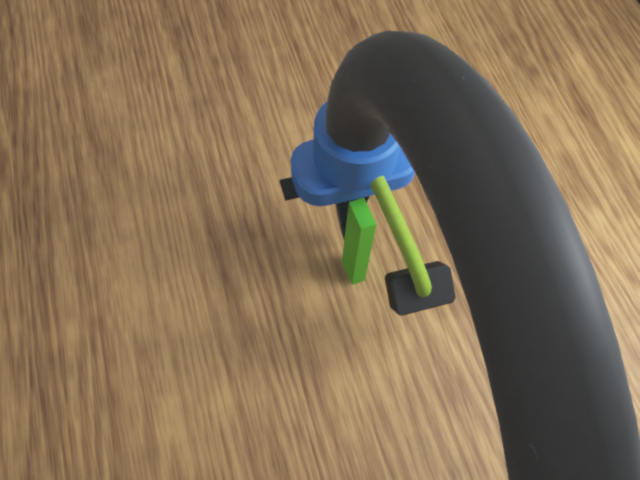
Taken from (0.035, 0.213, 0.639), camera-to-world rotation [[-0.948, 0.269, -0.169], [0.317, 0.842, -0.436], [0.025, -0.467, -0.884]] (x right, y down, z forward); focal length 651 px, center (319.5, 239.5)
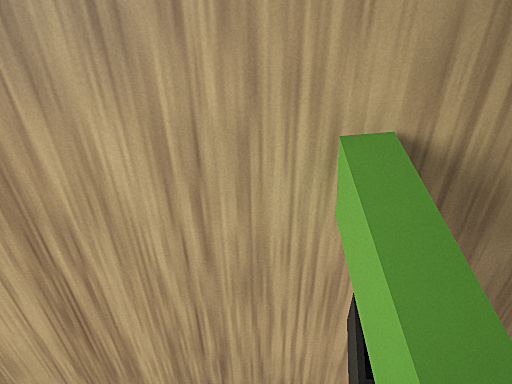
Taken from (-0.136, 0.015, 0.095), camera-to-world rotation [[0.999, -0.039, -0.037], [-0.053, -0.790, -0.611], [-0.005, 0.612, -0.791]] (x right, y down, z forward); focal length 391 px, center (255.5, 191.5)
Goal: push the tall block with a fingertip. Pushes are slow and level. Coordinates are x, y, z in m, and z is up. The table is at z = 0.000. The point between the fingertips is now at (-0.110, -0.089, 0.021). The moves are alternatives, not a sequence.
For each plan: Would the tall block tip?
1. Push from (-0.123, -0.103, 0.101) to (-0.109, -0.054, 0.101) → Yes.
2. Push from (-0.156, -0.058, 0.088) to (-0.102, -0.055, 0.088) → Yes.
